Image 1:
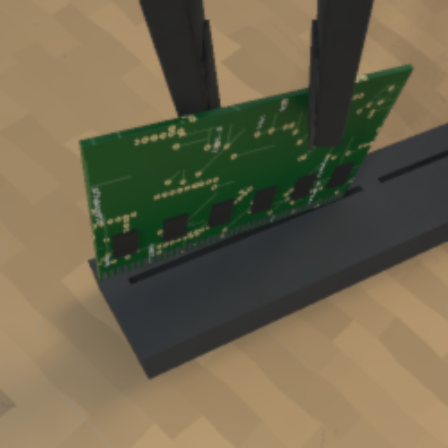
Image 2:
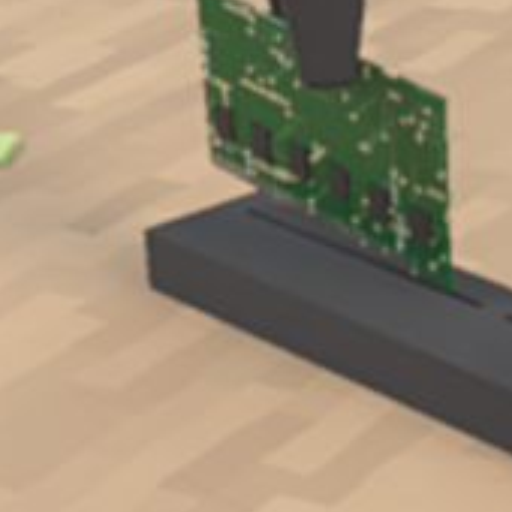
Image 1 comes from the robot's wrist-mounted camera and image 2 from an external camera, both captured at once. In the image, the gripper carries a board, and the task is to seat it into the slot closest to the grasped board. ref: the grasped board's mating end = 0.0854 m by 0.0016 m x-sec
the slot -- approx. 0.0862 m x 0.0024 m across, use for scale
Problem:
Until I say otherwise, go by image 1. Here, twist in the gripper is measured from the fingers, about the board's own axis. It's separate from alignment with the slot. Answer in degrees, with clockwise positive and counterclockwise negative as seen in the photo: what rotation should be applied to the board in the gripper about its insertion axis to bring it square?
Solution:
+30°

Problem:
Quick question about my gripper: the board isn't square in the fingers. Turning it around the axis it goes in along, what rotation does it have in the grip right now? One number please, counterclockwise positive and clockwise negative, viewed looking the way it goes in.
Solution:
30°

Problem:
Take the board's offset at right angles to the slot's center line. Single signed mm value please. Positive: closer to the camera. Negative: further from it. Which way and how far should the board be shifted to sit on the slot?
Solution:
-6

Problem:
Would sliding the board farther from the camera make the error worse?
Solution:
No

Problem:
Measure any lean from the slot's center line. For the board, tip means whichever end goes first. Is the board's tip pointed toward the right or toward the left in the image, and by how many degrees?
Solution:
Toward the left, 8°

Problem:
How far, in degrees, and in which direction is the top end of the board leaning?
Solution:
8° to the right

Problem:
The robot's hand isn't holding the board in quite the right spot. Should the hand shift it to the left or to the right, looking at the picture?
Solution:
It should shift it to the right.
